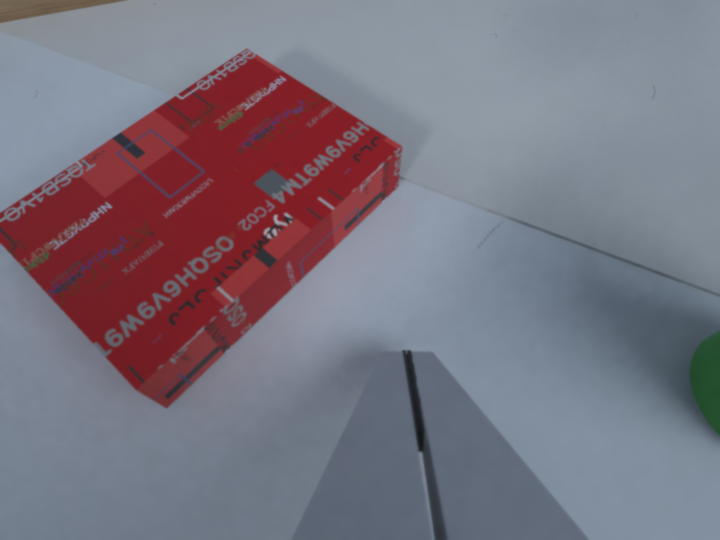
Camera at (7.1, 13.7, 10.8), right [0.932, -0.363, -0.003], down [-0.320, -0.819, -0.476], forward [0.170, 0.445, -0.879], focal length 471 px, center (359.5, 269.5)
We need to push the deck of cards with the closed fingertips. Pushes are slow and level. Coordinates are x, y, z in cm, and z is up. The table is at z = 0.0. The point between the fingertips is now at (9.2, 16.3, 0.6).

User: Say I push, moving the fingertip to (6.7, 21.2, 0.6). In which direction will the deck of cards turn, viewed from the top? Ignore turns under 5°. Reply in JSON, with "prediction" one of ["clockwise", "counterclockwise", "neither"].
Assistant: {"prediction": "neither"}

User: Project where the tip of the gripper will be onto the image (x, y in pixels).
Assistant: (242, 225)

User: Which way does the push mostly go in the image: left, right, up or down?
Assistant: left

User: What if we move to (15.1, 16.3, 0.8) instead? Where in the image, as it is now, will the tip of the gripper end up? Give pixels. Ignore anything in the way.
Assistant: (629, 271)

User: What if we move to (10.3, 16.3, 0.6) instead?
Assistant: (450, 341)
